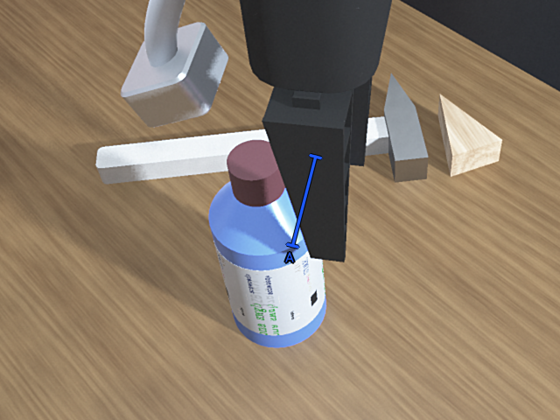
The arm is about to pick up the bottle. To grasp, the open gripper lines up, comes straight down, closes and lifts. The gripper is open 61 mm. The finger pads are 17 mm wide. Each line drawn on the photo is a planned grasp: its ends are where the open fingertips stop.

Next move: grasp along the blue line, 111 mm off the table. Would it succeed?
No.
